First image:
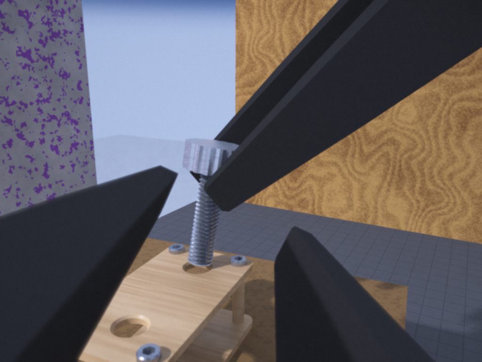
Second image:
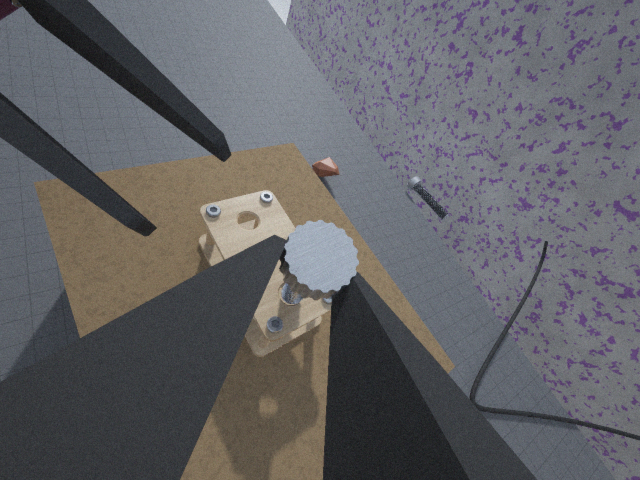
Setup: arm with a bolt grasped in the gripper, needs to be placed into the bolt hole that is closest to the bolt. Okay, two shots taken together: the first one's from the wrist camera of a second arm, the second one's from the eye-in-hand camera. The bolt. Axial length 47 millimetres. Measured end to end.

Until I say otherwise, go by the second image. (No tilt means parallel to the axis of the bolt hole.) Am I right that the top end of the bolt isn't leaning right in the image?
Yes
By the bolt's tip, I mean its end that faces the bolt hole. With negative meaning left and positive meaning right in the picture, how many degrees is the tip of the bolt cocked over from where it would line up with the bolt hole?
3°
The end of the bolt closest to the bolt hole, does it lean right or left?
It leans right.
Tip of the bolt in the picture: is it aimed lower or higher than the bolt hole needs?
higher
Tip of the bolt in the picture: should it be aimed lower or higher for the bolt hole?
lower
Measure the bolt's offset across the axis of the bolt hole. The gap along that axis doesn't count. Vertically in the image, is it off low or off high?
Low
